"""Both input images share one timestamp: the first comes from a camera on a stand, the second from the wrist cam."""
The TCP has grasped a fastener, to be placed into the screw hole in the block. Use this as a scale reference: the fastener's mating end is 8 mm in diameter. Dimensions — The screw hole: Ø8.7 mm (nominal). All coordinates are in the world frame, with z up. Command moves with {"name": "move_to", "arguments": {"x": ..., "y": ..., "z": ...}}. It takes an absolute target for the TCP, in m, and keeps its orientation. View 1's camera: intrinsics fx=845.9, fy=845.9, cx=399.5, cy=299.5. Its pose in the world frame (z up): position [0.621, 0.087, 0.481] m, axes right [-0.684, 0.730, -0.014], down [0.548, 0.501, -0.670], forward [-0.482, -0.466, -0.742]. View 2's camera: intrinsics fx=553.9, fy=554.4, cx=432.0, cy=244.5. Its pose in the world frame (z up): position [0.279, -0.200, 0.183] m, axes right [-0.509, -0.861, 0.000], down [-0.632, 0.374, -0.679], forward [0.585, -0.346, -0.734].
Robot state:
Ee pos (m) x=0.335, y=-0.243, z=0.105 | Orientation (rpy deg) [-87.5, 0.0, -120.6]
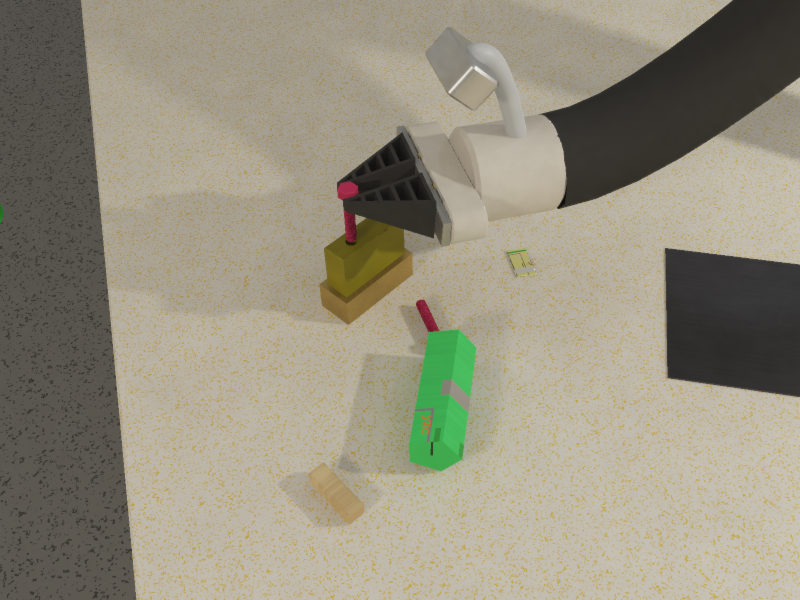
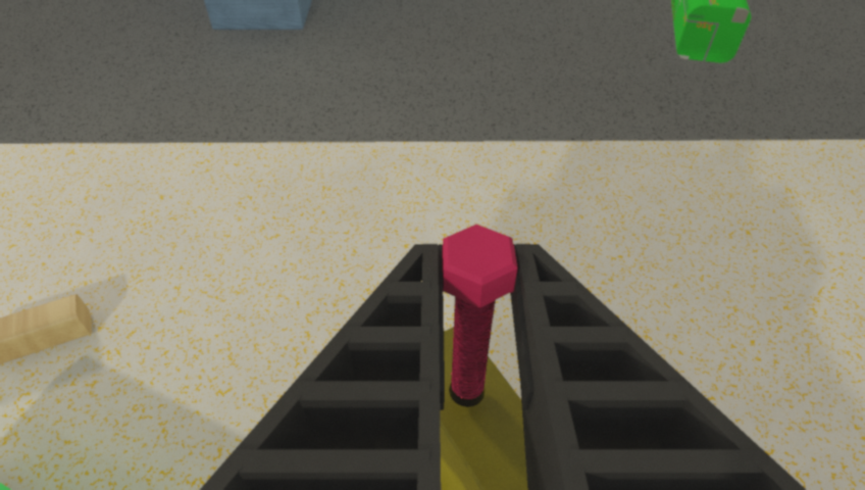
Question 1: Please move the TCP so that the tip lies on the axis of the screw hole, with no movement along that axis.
{"name": "move_to", "arguments": {"x": 0.335, "y": -0.243, "z": 0.105}}
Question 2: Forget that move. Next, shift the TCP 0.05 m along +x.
{"name": "move_to", "arguments": {"x": 0.385, "y": -0.243, "z": 0.105}}
